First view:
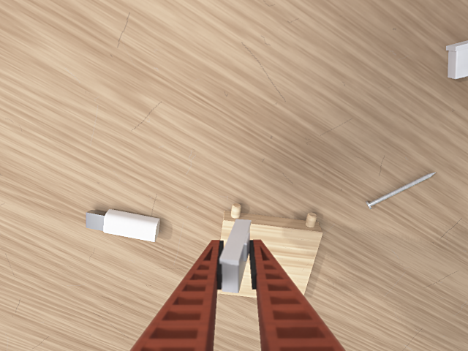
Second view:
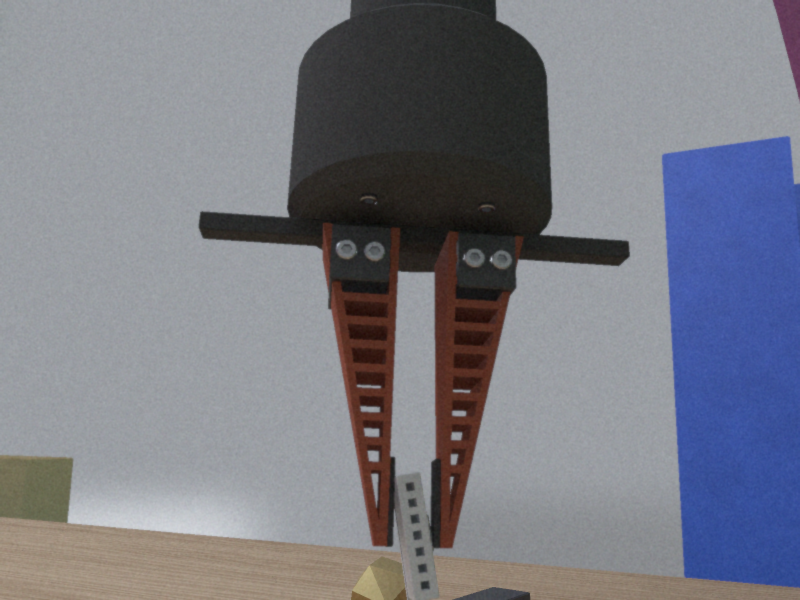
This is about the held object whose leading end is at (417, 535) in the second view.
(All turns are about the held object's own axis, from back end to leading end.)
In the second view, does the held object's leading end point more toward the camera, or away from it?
Toward

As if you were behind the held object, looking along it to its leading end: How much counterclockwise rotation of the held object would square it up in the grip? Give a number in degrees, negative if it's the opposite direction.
10

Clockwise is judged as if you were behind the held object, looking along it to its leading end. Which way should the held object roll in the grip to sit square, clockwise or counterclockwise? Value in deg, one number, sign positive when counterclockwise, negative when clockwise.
10
